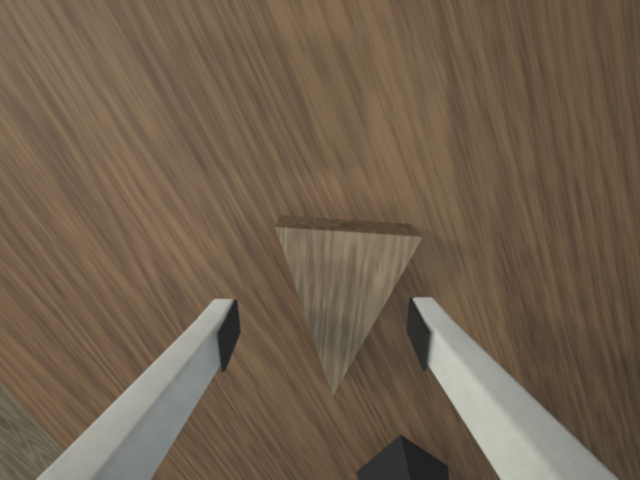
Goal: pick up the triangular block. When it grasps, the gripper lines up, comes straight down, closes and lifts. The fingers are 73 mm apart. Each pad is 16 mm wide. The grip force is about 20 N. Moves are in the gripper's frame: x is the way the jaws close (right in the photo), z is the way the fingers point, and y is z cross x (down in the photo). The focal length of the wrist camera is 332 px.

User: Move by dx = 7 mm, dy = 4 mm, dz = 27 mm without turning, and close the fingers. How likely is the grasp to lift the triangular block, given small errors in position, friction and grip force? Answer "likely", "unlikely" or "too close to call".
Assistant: likely
